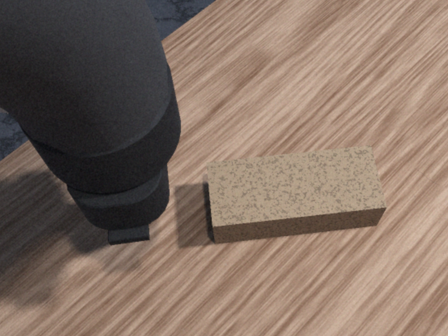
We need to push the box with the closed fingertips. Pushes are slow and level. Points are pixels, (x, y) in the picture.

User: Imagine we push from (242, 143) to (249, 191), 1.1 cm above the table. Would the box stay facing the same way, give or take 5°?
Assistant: No.
